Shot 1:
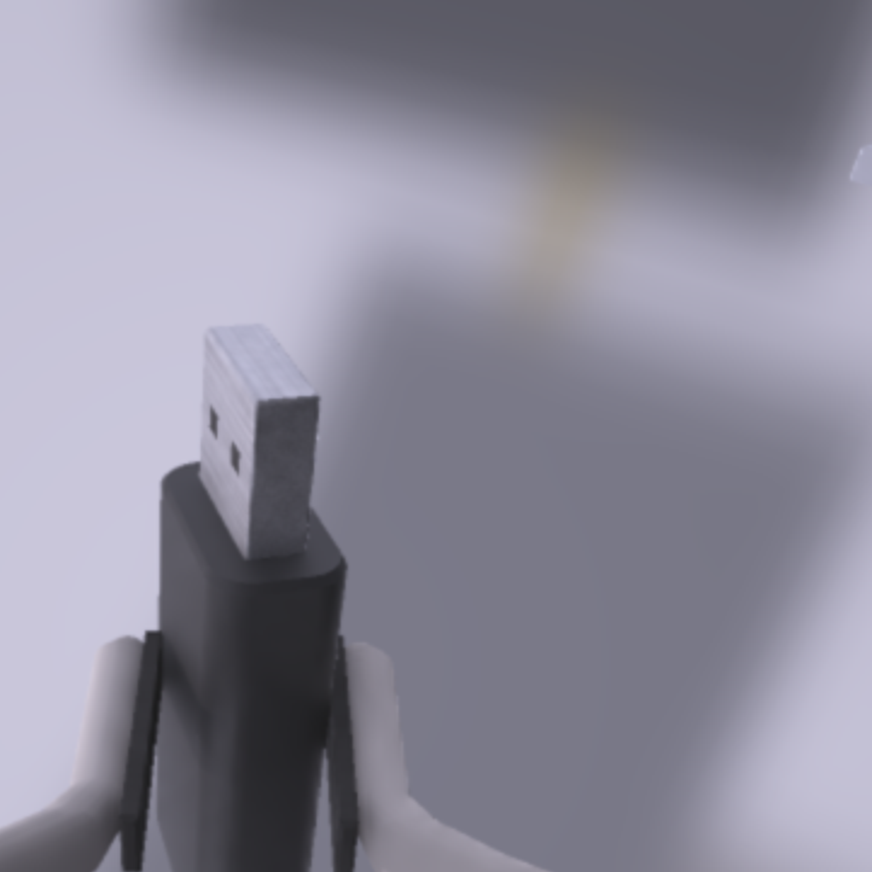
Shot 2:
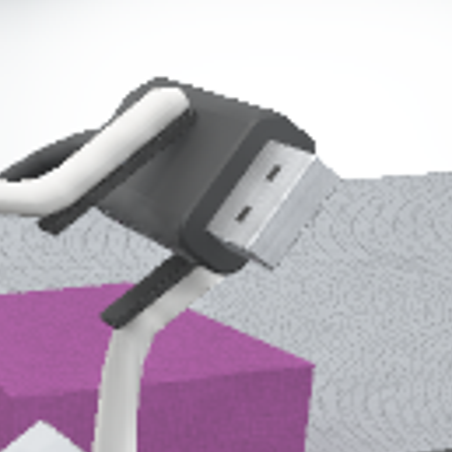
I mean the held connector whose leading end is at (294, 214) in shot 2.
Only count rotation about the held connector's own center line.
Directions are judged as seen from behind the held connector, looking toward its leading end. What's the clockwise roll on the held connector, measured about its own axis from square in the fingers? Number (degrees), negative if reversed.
17.9

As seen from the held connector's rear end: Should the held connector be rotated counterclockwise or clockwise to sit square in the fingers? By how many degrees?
17.9 degrees counterclockwise

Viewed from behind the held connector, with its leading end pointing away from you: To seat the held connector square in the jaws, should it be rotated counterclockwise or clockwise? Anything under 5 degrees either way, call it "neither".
Counterclockwise

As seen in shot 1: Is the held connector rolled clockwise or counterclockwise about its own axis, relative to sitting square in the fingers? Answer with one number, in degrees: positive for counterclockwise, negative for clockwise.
17.9
